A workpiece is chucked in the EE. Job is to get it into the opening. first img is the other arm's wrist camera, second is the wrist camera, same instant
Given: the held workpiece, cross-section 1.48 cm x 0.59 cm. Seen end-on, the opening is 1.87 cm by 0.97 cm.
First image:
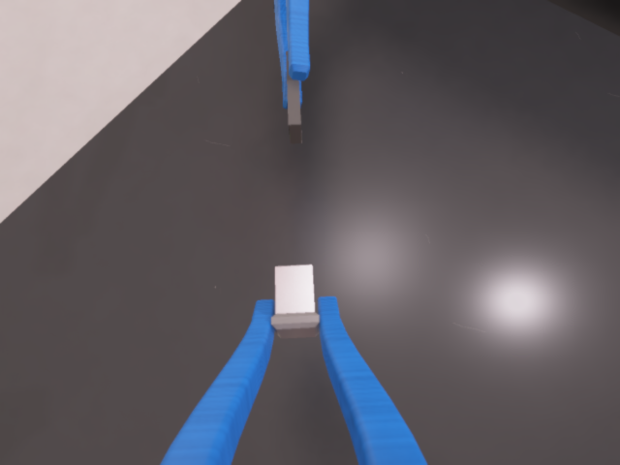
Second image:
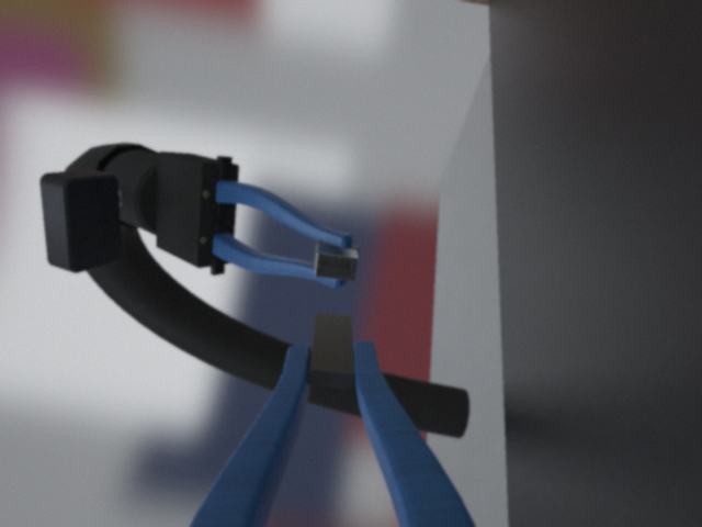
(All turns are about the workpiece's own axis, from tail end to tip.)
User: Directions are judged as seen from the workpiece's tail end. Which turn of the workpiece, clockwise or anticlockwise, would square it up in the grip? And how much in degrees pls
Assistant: 12 deg anticlockwise
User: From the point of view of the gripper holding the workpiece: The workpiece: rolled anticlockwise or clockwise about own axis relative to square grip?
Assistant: Clockwise
